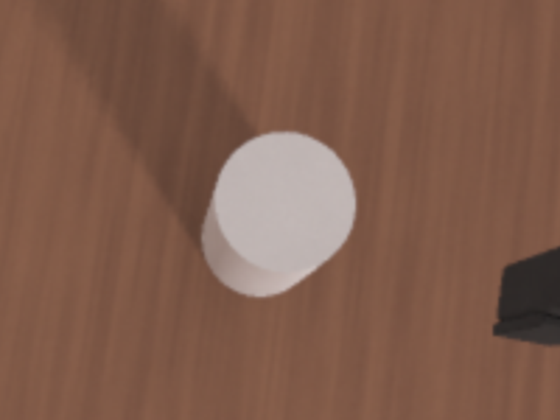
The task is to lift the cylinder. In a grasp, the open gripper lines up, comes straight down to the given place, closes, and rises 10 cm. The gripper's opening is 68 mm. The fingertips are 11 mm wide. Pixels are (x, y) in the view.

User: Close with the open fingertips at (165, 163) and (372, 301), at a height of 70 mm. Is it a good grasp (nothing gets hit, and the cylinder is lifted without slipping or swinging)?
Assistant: Yes.
